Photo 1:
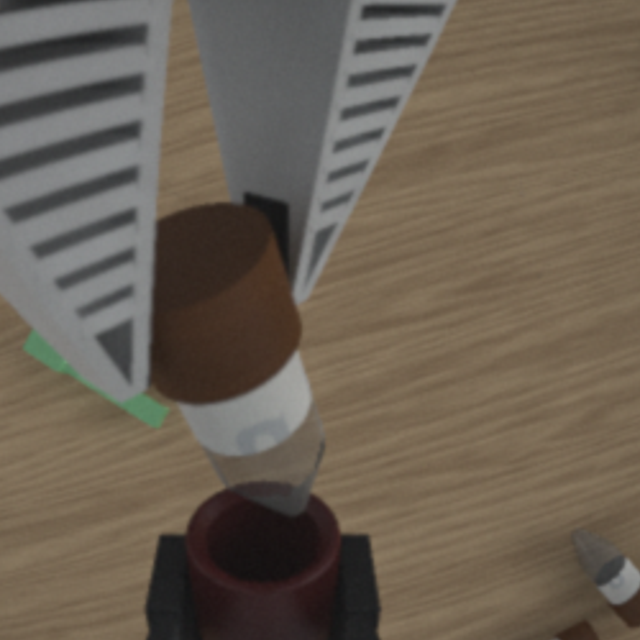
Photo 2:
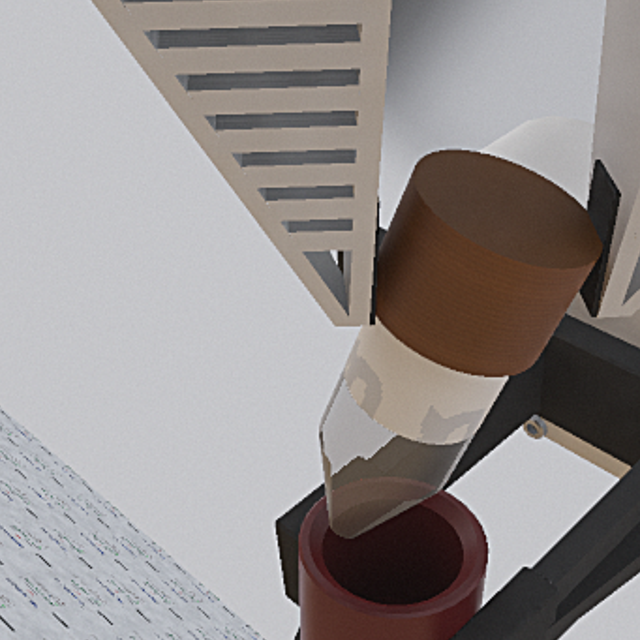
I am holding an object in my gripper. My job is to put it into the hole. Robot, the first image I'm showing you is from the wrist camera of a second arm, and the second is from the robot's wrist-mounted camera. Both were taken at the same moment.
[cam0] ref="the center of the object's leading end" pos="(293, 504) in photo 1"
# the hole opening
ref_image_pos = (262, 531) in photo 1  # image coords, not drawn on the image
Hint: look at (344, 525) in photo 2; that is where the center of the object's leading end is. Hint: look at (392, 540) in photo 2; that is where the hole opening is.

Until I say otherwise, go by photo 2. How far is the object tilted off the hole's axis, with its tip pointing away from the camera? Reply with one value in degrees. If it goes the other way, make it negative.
+2
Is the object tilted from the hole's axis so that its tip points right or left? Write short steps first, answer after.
Tip at (344, 525)
50 mm back along its center line: (507, 207)
If it were straight, that would be at (349, 174)
The difference has a component of 159.1 px right
At about 10.15 px/mm, that's 159.1 / 10.15 = 15.7 mm
Its back end leans asin(15.7 / 50) = 18° that way, so its tip points left
=> Left
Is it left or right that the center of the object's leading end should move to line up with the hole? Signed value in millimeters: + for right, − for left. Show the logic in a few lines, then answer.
Tip at (344, 525), hole at (392, 540)
Gap along the axis ≈ 2.0 mm
Pushed straight in, it lands at (344, 536)
Its miss has a component of 48.4 px left
Scale that way ≈ 7.71 px/mm
Offset = 48.4 / 7.71 = 6.3 mm
=> +6.3
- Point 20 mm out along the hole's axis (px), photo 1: (260, 433)
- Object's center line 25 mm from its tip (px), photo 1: (248, 403)
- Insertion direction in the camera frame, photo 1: [0.02, 0.85, 0.53]
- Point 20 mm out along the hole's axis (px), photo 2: (399, 423)
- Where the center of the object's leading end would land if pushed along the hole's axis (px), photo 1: (293, 513)
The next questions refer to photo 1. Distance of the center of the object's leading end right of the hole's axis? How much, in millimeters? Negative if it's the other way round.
+4.9
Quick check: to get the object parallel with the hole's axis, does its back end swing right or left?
Right
